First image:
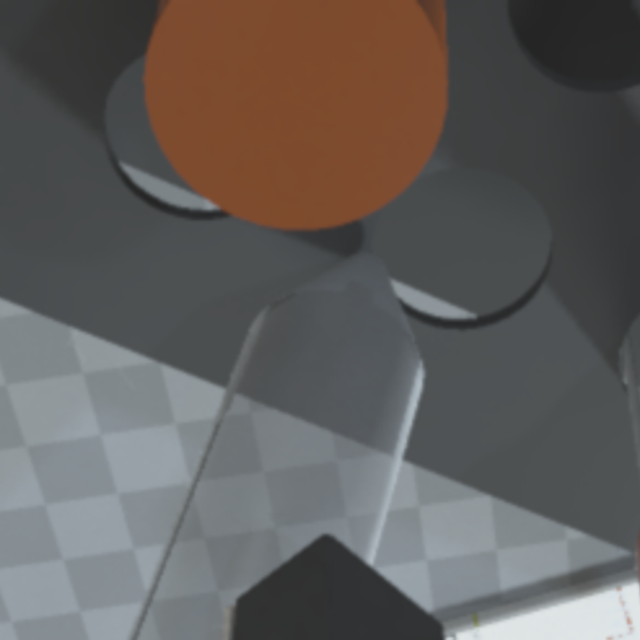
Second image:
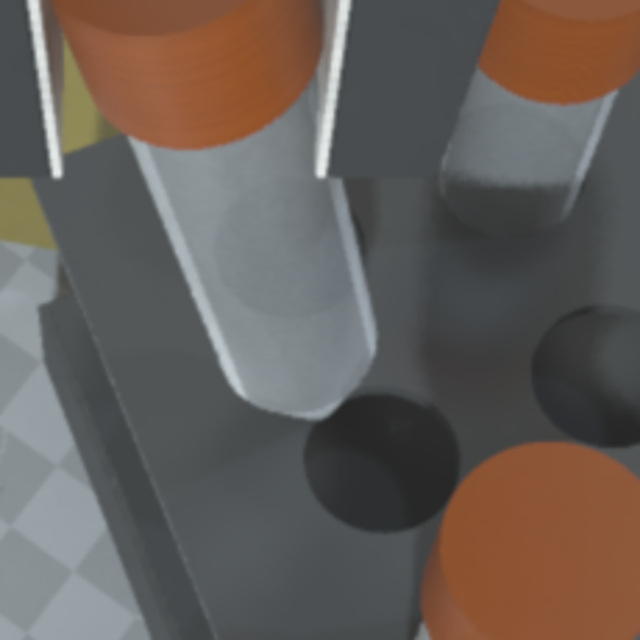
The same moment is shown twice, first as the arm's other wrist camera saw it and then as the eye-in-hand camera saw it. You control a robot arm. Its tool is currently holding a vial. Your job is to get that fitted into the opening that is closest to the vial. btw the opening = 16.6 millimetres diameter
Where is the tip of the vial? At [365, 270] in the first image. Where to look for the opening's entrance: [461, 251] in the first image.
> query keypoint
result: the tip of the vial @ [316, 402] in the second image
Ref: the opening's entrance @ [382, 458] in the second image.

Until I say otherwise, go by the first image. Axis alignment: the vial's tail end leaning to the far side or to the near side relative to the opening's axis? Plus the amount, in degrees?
Far side, 5°
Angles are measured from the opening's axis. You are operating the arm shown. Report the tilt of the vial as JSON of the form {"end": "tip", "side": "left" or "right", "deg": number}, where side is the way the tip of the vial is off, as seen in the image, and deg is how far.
{"end": "tip", "side": "right", "deg": 10}
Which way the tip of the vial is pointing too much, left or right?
It points too much to the right.
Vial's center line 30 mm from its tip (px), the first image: [292, 487]
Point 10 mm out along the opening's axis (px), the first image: [464, 308]
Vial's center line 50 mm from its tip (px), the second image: [233, 140]
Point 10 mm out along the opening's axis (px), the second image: [391, 423]
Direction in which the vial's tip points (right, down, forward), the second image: [0.20, 0.31, 0.93]
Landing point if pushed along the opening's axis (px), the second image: [315, 410]
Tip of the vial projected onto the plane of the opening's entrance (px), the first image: [366, 258]
